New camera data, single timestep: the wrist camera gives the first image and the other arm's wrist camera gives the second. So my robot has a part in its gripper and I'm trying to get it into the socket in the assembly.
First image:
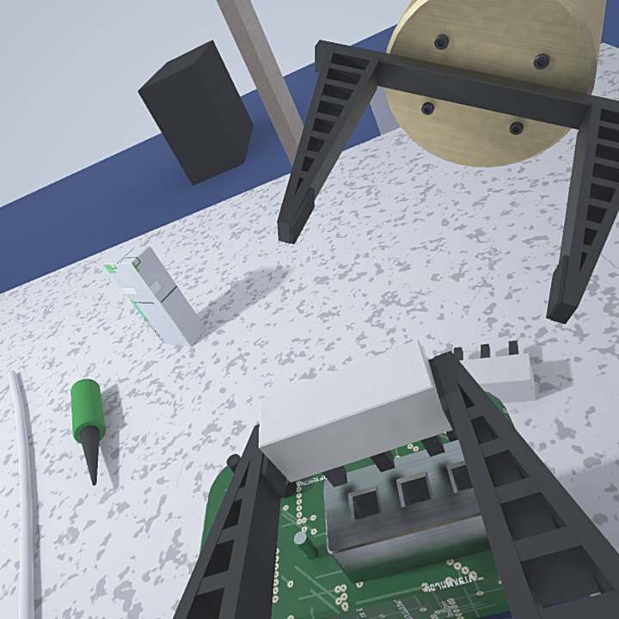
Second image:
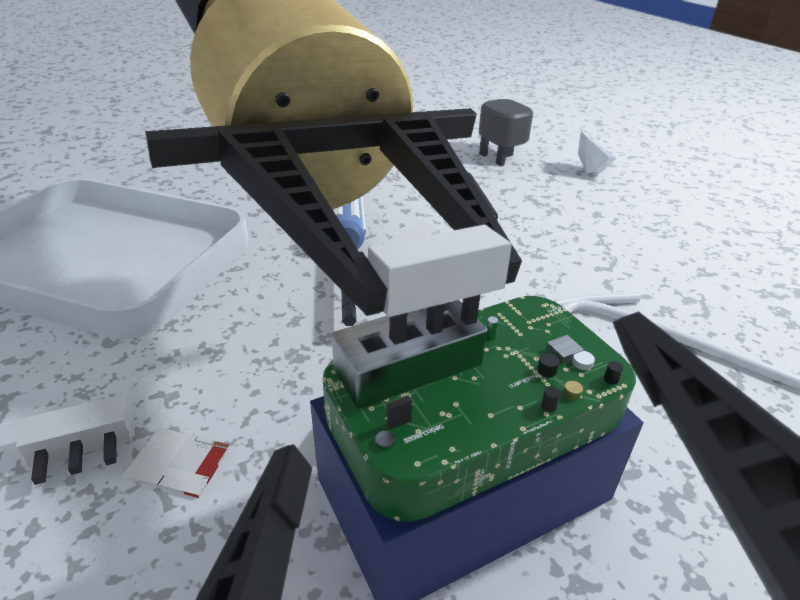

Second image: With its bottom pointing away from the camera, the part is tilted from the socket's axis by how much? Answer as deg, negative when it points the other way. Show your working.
Bottom at (434, 330)
20 mm back along its center line: (438, 270)
If it were straight, that would be at (438, 273)
The difference has a component of 3.5 px farther from the camera
At about 2.05 px/mm, that's 3.5 / 2.05 = 1.7 mm
Its rear end leans asin(1.7 / 20) = 5° that way, so its bottom points closer to the camera
Final answer: -5
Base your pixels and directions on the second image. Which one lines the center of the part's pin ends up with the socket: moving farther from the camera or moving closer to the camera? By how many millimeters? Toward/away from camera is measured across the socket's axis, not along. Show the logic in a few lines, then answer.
The second image: bottom at (434, 330), socket at (410, 330)
The first image: bottom at (386, 463), socket at (414, 488)
Let g be the gap along the axis, d the offset away from the second image's camera, and s the offset to the right in the second image
s ≈ 7.1 mm
In the second image it looks 0.4 mm out along the axis: 0.77 g + 0.64 d - 0.02 s = 0.4
In the first image it looks 7.6 mm out along the axis: 0.59 g - 0.59 d + 0.55 s = 7.6
Solving: g = 3.2 mm, d = -3.0 mm
Final answer: Farther, 3.0 mm
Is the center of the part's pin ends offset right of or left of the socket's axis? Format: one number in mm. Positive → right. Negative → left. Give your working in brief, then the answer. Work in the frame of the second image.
Bottom at (434, 330), socket at (410, 330)
Gap along the axis ≈ 3.3 mm
Pushed straight in, it lands at (433, 338)
Its miss has a component of 23.7 px right
Scale that way ≈ 3.34 px/mm
Offset = 23.7 / 3.34 = 7.1 mm
Final answer: +7.1
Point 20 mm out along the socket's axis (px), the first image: (386, 434)
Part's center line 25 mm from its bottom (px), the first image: (344, 401)
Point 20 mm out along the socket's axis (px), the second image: (412, 276)
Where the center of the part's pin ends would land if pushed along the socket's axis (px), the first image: (391, 471)
